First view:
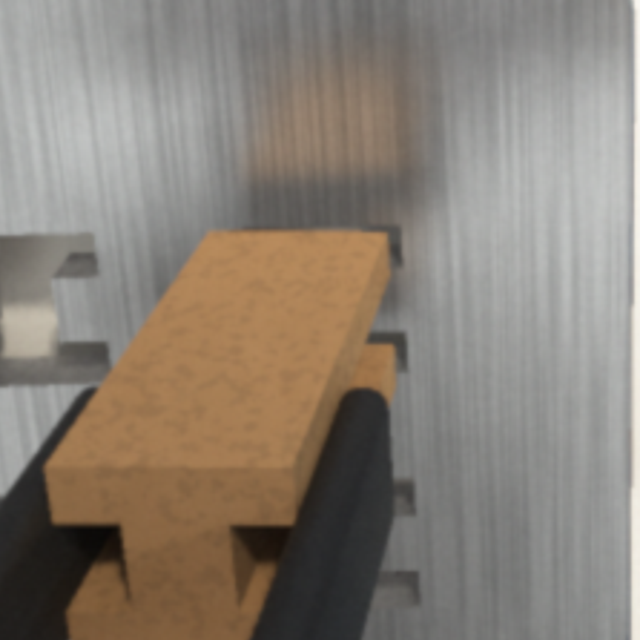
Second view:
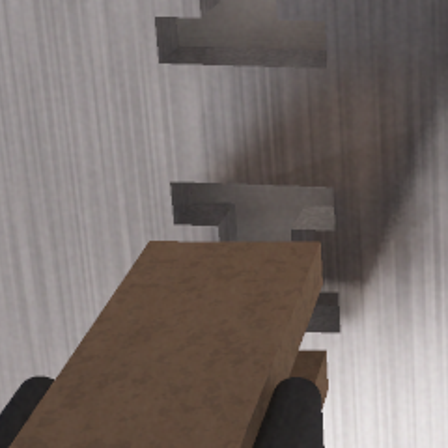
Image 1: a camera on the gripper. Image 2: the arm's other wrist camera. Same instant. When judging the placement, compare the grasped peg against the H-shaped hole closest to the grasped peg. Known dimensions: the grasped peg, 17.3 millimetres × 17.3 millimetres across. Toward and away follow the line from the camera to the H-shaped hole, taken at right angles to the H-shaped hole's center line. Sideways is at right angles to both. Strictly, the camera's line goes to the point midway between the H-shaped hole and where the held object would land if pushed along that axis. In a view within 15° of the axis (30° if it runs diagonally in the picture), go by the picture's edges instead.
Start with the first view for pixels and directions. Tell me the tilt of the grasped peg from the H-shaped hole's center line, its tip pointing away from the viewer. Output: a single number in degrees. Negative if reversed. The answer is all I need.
-1
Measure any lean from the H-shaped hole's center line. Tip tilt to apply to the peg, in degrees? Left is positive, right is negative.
+4°
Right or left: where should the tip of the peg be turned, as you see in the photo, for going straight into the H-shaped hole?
left
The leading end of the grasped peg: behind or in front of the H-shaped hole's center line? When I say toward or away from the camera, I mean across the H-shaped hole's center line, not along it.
In front
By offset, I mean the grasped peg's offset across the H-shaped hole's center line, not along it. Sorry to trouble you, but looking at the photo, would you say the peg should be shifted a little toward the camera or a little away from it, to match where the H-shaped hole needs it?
away
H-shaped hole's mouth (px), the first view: (320, 302)
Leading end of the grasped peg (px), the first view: (304, 310)
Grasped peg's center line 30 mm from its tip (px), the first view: (204, 518)
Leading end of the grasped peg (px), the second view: (240, 316)
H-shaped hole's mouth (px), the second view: (256, 258)
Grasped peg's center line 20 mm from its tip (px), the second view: (183, 440)
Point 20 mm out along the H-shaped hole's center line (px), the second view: (189, 365)
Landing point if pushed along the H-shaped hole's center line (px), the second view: (260, 283)
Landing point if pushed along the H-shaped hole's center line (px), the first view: (316, 276)
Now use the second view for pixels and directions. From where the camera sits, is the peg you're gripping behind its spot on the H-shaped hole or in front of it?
Behind
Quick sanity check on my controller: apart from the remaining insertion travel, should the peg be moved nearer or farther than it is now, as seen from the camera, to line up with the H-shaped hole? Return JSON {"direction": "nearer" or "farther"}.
{"direction": "nearer"}
